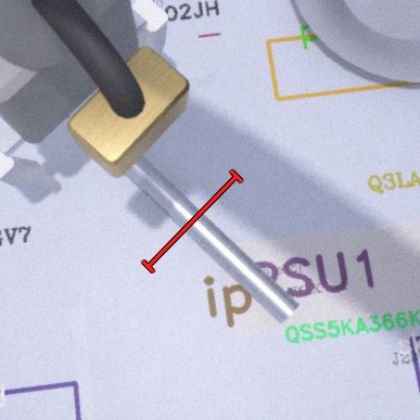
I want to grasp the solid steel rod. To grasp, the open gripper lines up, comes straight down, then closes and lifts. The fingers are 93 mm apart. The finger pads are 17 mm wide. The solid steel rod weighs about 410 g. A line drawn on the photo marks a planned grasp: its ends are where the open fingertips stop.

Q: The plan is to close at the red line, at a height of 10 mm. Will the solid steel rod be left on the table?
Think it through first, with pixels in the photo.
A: Open fingertips: (148, 266) and (236, 176)
Way in: clear.
The fingers overlap it by 9 mm from their tips.
Width at the pads: 18 mm
Once gripped, the pads press on it about 5° from head-on.
Weight: about 410 g
Center of mass: (192, 220), 1 mm horizontally from the middle of where it's gripped
The pads can hold that.
Answer: No
